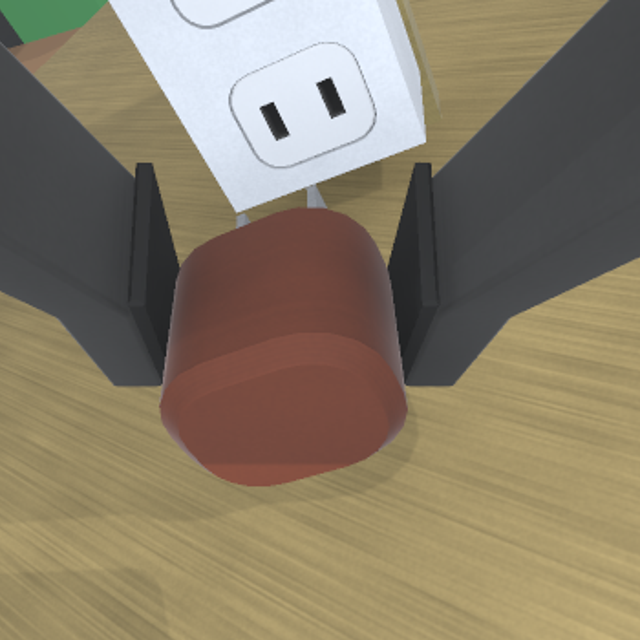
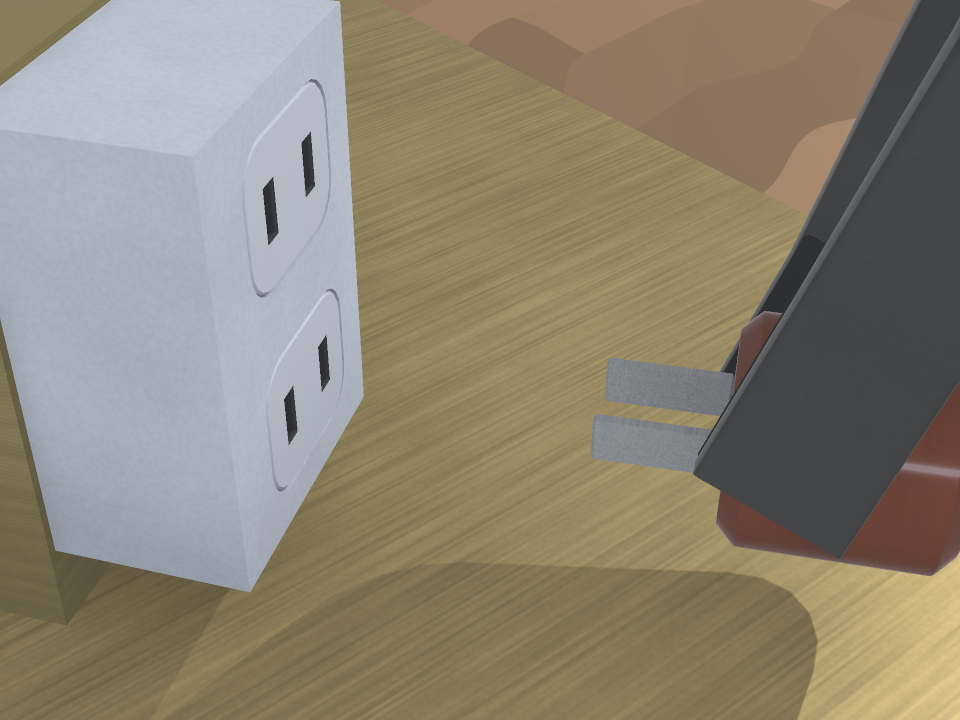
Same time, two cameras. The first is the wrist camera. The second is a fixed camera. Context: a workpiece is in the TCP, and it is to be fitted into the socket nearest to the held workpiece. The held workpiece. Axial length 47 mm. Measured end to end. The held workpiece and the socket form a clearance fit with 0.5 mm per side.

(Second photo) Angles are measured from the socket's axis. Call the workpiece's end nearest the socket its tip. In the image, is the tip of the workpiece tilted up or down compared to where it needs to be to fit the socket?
down
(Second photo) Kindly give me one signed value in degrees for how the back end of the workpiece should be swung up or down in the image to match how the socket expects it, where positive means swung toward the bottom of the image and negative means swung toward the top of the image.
+2°
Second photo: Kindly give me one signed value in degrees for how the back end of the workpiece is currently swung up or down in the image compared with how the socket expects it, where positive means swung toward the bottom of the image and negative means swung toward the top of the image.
-2°
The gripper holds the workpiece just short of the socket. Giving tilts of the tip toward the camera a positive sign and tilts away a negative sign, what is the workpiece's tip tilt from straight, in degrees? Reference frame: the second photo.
+3°
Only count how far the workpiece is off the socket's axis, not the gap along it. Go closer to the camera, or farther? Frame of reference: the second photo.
Farther.
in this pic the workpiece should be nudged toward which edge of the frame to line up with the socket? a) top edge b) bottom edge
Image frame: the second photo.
b
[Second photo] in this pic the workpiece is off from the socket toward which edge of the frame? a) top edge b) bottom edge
a
